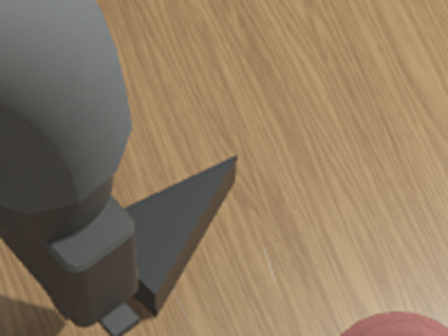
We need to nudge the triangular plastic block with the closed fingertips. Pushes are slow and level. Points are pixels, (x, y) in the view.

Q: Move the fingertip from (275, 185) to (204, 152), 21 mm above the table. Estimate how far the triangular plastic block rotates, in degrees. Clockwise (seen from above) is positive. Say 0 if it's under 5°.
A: -24
